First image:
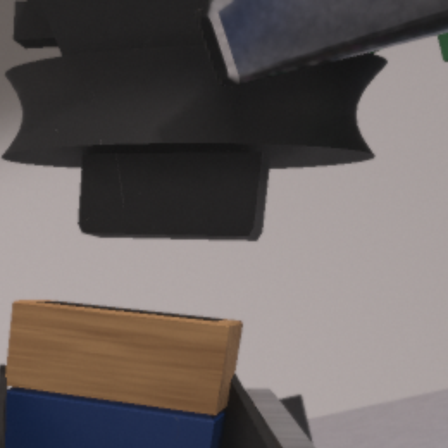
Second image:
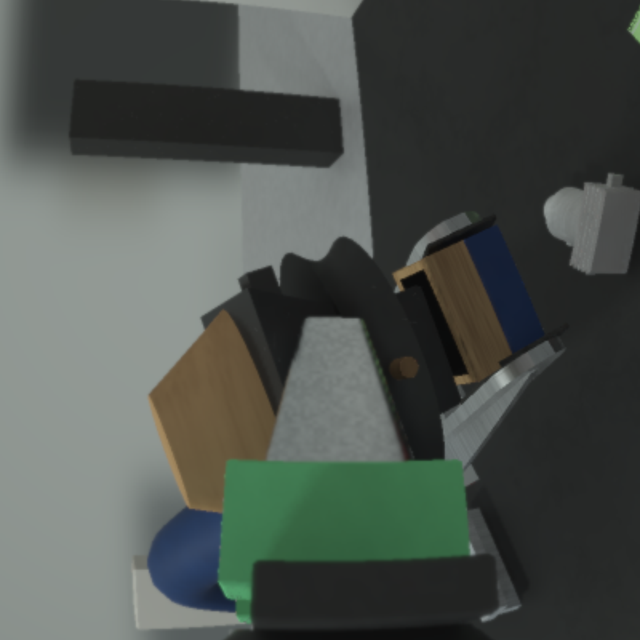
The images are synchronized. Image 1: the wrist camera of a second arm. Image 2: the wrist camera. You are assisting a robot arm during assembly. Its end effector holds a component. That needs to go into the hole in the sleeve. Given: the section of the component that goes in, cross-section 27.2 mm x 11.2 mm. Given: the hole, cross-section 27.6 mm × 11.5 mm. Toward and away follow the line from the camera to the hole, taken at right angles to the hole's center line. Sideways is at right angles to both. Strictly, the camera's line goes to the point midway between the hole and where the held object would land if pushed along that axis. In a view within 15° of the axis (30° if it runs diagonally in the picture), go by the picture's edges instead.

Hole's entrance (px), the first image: x=129, y=310
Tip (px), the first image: x=169, y=237
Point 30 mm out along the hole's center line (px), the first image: x=157, y=98
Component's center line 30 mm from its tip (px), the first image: x=187, y=31
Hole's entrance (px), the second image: x=433, y=325
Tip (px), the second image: x=428, y=346
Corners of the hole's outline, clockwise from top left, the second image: x=399, y=279, x=423, y=268, x=469, y=374, x=442, y=378
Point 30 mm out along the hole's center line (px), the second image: x=333, y=376
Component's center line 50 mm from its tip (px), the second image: x=218, y=434
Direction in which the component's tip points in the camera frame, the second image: [0.89, -0.23, 0.40]
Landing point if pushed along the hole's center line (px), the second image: x=465, y=326
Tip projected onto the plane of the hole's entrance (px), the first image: x=159, y=310

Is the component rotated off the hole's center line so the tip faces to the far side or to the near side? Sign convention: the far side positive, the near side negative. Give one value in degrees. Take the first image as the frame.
-1

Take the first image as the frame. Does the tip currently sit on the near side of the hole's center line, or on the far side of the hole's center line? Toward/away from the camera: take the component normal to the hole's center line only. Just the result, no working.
Far side

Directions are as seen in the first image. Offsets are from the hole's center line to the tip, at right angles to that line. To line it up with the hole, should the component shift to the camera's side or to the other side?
the camera's side

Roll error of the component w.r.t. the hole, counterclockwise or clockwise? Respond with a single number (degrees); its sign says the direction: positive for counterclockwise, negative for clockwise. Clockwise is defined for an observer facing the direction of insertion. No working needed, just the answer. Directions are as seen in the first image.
-1

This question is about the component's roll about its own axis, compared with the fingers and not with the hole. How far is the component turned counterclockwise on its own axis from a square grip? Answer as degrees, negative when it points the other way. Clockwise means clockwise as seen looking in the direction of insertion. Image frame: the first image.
-28
